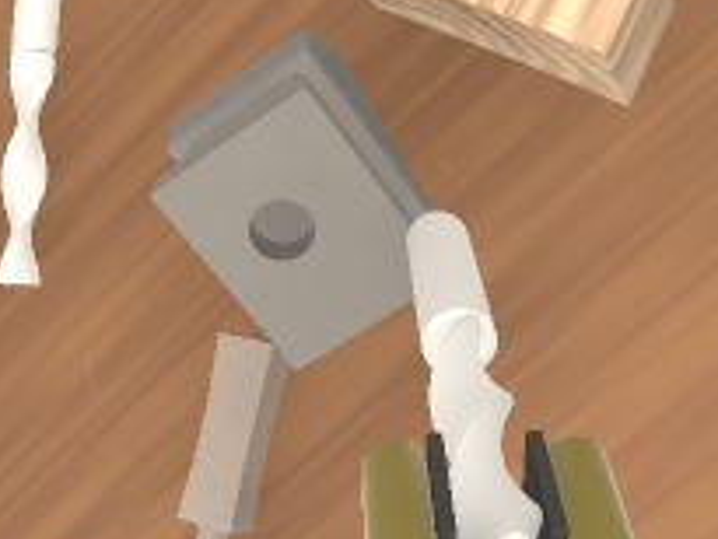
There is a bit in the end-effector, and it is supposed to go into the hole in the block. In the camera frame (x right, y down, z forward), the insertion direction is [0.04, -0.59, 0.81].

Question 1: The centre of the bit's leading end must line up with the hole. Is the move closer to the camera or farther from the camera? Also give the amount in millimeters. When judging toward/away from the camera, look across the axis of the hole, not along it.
3.0 mm closer
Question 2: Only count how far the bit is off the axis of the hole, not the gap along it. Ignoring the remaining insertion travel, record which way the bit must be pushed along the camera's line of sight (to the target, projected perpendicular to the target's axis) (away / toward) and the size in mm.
Toward, 3.0 mm
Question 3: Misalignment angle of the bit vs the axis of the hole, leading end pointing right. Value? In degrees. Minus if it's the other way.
1
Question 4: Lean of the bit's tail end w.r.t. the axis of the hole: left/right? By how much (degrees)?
1° left
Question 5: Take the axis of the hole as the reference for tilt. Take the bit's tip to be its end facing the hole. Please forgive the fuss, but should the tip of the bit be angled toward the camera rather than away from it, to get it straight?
Yes
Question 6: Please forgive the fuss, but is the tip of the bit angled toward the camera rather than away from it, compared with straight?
No
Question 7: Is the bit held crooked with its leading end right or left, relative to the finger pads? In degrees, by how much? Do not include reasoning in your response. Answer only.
1° right
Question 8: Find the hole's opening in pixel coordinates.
[282, 230]
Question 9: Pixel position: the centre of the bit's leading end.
[437, 238]
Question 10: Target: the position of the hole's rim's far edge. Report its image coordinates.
[285, 260]
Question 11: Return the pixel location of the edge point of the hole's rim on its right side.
[315, 228]
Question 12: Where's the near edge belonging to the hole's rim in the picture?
[278, 199]
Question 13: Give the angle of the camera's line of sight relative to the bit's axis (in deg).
20
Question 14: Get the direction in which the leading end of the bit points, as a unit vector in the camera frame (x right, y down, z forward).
[0.05, -0.54, 0.84]
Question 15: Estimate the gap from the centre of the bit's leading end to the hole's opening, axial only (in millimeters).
0.9
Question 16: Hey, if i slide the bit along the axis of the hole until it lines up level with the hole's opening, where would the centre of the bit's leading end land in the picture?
[436, 236]
